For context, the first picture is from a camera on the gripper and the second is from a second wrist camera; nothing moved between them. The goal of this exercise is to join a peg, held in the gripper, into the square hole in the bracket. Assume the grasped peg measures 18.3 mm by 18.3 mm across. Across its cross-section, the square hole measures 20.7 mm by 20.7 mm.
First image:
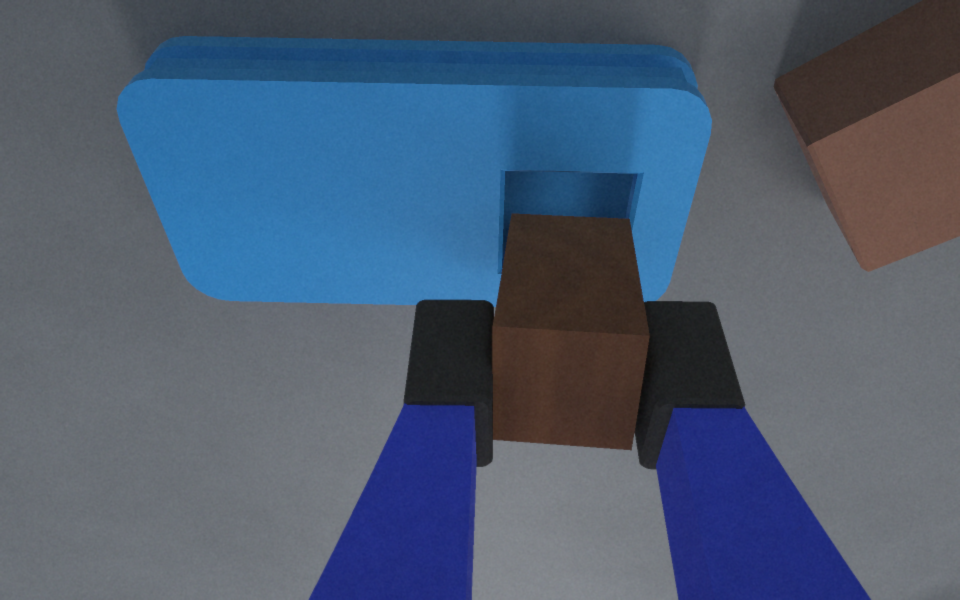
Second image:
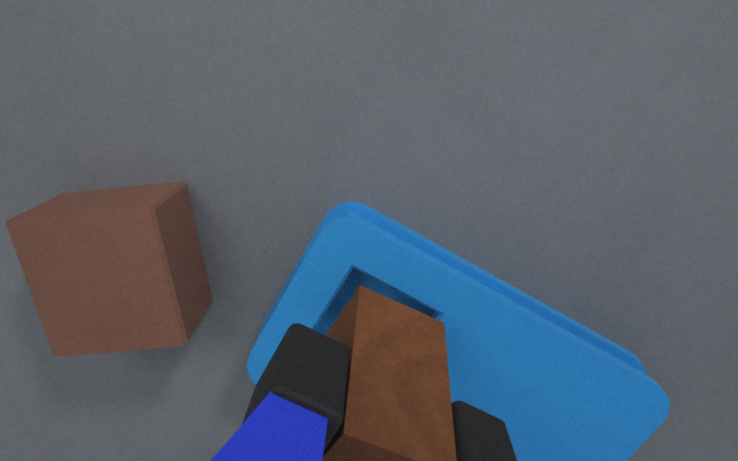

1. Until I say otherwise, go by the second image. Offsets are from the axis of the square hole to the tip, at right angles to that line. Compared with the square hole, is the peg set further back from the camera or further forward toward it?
Further forward

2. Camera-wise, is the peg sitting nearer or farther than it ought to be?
nearer

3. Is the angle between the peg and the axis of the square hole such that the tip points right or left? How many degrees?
right, 2 degrees

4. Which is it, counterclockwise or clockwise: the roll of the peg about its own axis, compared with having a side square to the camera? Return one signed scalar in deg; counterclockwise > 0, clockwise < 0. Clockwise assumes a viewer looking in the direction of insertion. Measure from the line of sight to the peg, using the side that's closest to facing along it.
-26

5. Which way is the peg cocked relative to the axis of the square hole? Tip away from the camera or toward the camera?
toward

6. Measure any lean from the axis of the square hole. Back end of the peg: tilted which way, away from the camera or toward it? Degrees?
Away from the camera, 13°
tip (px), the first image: (566, 267)
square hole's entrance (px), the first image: (565, 226)
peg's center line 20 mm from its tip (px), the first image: (565, 338)
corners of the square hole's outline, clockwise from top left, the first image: (505, 173), (638, 176), (619, 273), (501, 271)
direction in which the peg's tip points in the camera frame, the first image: [0.10, -0.53, 0.84]
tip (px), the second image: (379, 334)
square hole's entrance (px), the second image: (371, 330)
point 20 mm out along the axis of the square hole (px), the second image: (370, 390)
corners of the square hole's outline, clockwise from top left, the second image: (353, 269), (439, 315), (389, 387), (305, 345)
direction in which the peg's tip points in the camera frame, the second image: [0.05, -0.54, 0.84]
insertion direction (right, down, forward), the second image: [0.01, -0.33, 0.94]
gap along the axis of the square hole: 6.3 mm
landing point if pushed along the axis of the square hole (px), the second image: (379, 318)
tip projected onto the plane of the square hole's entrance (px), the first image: (564, 242)

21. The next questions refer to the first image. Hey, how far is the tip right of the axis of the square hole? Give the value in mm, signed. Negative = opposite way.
-0.5
